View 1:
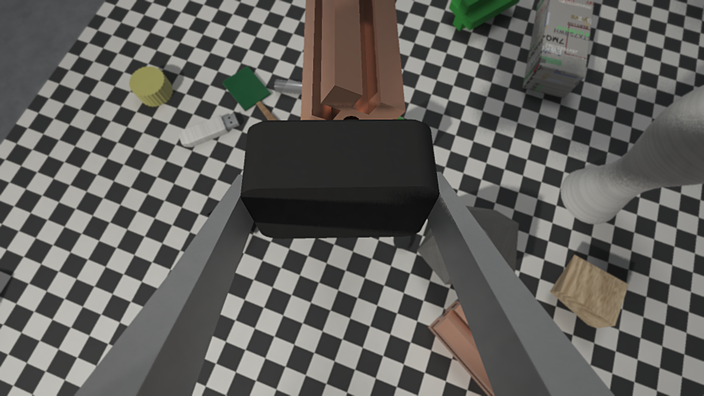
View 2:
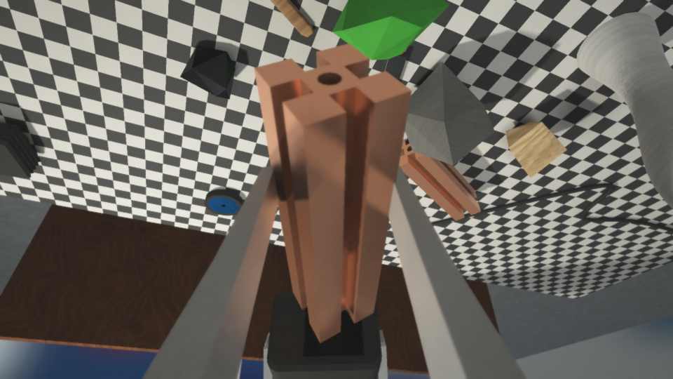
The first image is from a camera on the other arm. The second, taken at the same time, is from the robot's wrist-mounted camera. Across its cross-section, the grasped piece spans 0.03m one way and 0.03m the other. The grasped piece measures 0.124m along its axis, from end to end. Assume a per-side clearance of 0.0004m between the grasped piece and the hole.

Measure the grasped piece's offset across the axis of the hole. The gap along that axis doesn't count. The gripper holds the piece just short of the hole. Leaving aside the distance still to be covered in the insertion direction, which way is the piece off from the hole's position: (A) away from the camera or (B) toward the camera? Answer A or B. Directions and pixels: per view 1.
A
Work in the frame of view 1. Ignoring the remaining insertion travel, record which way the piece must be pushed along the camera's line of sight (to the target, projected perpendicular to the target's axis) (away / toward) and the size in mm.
Toward, 4.7 mm
